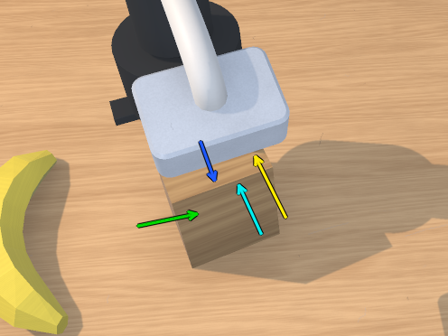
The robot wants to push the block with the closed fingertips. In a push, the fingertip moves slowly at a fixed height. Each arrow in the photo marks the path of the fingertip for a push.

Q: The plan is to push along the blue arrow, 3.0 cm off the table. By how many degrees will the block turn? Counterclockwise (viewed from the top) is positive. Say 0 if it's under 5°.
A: 0
